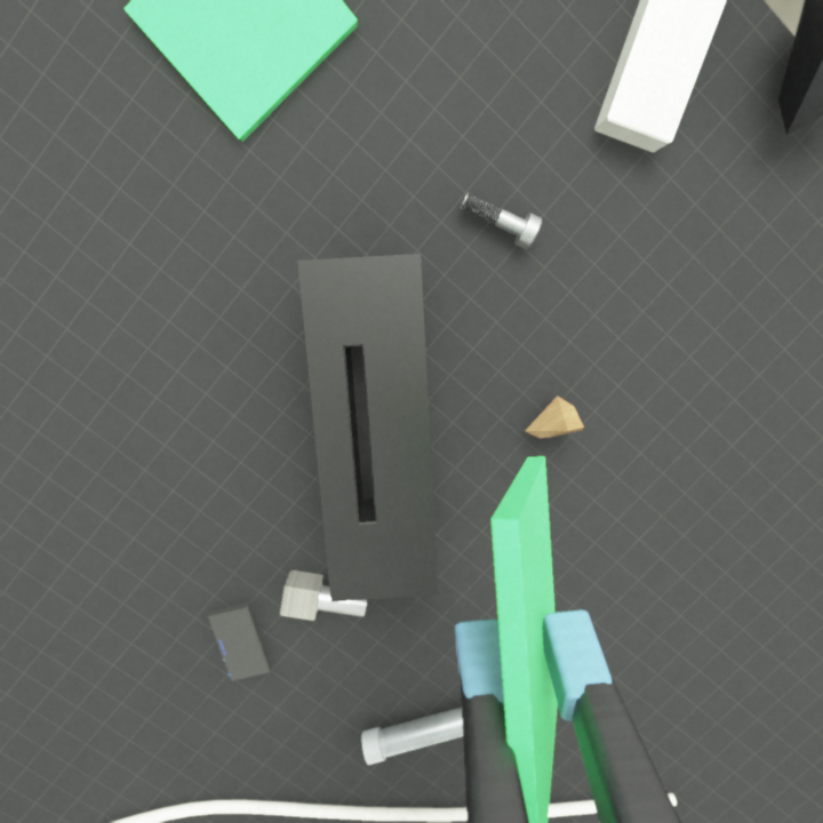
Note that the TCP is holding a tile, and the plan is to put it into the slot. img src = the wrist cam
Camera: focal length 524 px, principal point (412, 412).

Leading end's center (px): (543, 570)
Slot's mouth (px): (360, 437)
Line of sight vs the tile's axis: 22.0 deg
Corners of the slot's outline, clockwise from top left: (344, 347), (361, 346), (375, 522), (359, 523)

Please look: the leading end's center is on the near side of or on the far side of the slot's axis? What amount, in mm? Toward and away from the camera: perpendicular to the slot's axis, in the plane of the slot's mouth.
Far side, 32 mm

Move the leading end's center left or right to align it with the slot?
Left

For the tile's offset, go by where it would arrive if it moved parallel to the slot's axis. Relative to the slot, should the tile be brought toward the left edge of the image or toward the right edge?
It should be brought toward the left edge.
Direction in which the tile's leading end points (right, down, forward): [0.31, -0.09, 0.95]

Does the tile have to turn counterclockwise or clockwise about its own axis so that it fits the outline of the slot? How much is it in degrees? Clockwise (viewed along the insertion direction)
Clockwise, 2.5 deg

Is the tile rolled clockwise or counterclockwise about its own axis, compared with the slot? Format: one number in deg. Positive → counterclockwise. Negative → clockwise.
2.5
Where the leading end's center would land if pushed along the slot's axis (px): (505, 502)

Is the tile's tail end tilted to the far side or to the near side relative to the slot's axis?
Near side

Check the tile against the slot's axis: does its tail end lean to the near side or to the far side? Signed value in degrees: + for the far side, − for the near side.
-10.8

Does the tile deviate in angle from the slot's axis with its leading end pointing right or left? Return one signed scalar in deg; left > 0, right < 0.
-18.2

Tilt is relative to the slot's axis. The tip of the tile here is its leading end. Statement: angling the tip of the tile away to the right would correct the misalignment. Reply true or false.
false
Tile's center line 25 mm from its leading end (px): (534, 619)
